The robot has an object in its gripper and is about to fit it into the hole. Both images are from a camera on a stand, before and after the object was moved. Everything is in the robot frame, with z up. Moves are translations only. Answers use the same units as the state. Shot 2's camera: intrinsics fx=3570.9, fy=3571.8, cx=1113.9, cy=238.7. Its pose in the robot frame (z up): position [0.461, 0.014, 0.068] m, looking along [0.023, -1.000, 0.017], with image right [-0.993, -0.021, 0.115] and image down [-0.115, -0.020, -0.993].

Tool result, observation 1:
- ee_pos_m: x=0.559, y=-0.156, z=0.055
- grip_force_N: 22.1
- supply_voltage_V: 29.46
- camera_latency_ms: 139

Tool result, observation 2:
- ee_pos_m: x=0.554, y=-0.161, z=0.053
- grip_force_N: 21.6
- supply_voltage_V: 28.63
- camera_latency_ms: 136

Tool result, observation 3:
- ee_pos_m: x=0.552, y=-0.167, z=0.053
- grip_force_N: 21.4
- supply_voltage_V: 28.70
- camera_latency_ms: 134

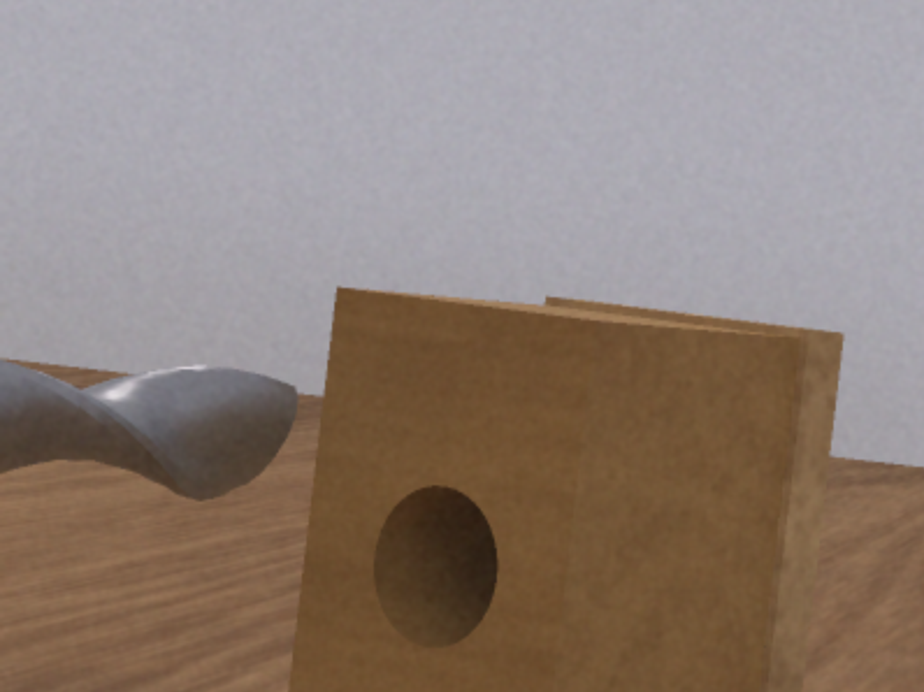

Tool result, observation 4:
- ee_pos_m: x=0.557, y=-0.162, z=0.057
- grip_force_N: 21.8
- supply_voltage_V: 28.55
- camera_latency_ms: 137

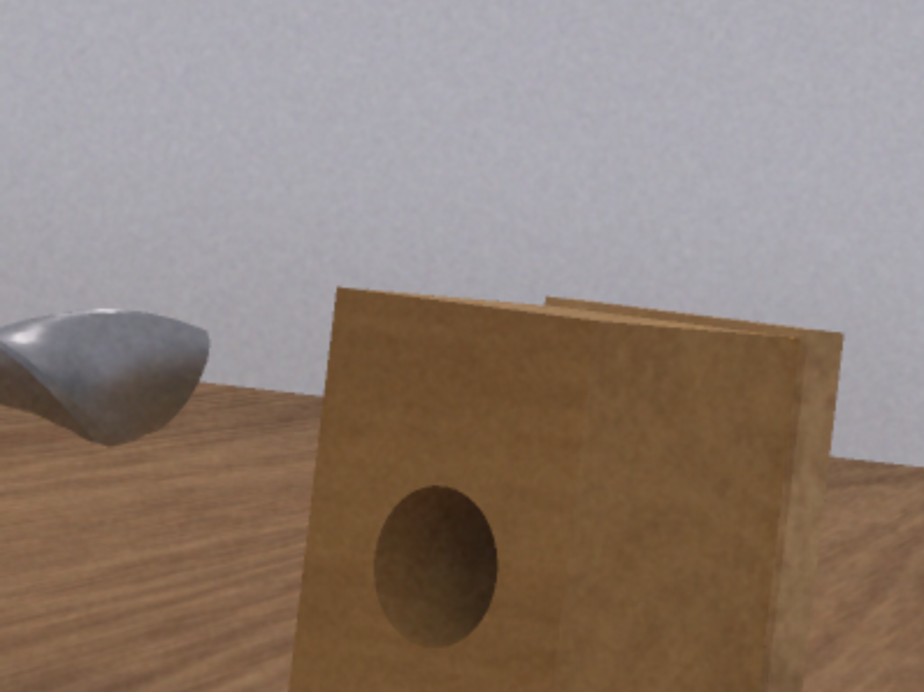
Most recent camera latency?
137 ms
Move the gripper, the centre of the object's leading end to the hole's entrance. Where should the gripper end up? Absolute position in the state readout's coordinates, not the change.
x=0.538, y=-0.161, z=0.047
